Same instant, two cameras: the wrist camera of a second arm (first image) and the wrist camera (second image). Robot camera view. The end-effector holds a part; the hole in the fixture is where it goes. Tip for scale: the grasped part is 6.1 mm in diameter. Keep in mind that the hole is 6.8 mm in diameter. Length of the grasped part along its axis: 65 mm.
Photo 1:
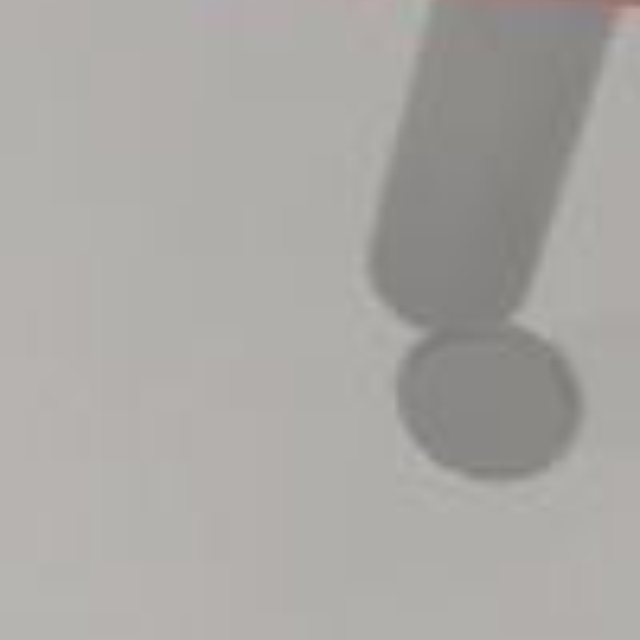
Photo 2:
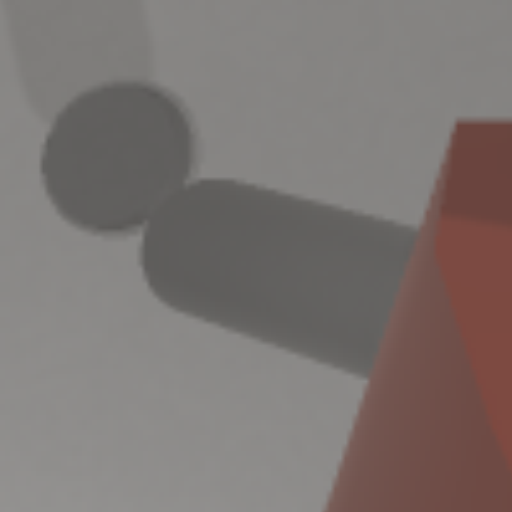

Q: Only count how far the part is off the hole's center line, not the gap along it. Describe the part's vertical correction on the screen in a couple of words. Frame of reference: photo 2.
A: Move it up
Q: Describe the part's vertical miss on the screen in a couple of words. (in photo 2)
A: Too far down
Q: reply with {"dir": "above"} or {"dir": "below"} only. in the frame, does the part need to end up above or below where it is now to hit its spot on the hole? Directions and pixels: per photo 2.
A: {"dir": "above"}
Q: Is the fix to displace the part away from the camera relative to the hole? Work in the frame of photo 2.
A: No
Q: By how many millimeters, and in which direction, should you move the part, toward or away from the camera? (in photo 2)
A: 1.0 mm toward the camera
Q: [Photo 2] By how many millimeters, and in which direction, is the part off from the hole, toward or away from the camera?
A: 1.0 mm away from the camera
